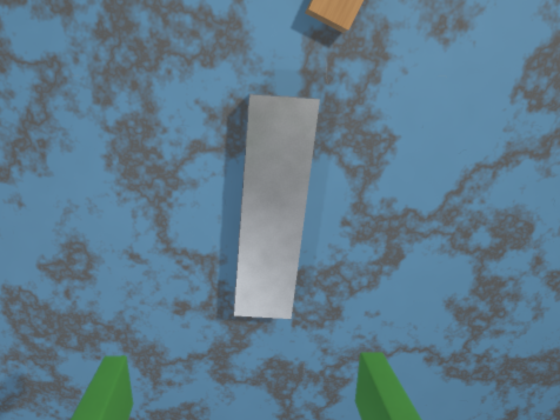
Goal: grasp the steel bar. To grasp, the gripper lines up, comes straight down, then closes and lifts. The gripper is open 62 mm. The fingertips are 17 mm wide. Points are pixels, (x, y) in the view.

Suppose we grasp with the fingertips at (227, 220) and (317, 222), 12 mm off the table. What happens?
It's held firmly, and lifts cleanly.
